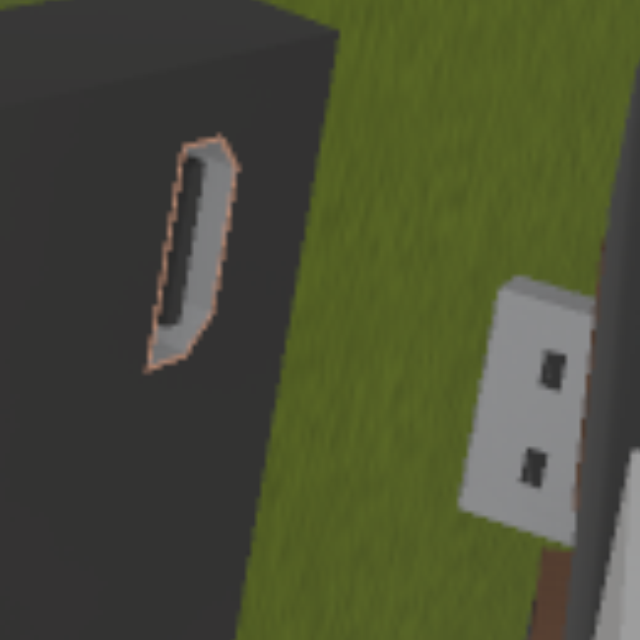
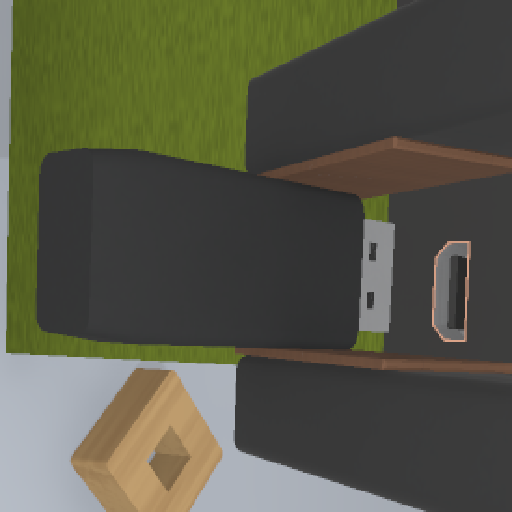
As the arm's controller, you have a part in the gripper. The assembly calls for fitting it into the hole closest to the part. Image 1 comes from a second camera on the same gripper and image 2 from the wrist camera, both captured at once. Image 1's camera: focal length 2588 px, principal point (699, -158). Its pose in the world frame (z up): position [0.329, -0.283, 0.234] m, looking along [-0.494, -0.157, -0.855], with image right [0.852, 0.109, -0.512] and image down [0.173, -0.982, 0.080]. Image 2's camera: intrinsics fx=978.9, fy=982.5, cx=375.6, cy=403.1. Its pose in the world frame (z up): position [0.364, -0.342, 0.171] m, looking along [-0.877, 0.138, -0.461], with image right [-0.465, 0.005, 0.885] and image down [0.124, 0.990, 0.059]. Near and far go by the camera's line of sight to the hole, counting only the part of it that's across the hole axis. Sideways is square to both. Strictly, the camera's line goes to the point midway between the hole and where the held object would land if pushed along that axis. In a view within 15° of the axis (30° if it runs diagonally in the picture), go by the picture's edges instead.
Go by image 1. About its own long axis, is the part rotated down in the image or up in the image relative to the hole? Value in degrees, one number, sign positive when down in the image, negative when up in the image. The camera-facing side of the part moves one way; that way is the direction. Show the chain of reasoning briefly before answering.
Across its leading end, its midline runs from (470, 493) to (511, 276)
Matched to the hole, that would run from (471, 493) to (510, 276)
So it's rolled about 1° up in the image
Answer: -1
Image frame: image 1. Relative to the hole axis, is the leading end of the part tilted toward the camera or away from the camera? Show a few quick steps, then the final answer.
If it were straight, the part would be seen about 62° from end-on
It's seen about 73° from end-on
Its rear end leans 73 - 62 = 11° away from the camera, so its leading end points toward the camera
Answer: toward
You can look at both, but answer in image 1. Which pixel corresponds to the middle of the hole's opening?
(195, 249)
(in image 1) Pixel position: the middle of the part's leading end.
(490, 386)
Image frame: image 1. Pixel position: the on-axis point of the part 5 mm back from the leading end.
(568, 410)
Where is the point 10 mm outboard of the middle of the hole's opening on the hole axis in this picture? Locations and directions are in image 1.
(314, 304)
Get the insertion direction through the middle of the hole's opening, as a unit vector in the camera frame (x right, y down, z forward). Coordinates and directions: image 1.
[-0.84, -0.27, 0.48]
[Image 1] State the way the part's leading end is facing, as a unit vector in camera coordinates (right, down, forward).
[-0.93, -0.23, 0.27]
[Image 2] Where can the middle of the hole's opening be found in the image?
(450, 291)
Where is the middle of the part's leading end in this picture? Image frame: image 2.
(380, 278)
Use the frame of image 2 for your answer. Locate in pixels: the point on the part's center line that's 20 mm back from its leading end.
(268, 265)
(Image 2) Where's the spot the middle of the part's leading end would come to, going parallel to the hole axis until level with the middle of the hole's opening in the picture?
(450, 291)
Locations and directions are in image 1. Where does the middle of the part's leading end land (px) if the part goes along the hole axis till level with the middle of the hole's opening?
(194, 249)
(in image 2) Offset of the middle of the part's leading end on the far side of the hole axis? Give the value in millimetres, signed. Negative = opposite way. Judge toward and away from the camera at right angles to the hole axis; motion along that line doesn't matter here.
0.0
